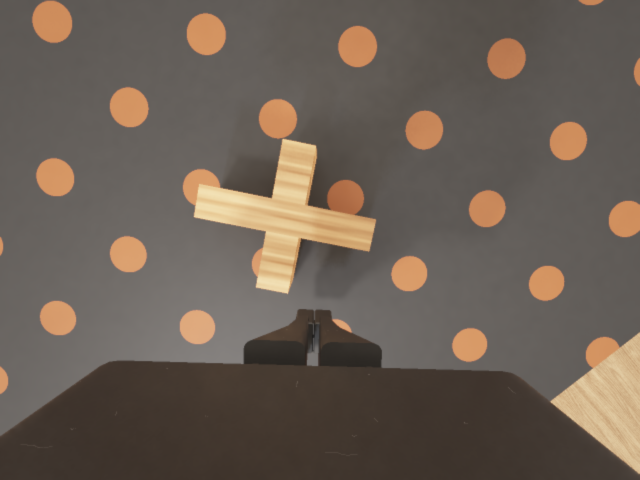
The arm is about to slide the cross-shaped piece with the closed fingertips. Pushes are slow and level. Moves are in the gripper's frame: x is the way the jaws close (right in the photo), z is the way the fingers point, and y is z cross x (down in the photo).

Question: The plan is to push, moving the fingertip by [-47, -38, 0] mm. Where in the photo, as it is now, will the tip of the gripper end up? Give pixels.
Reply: [226, 248]

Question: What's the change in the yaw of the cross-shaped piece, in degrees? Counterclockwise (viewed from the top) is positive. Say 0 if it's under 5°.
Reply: -45
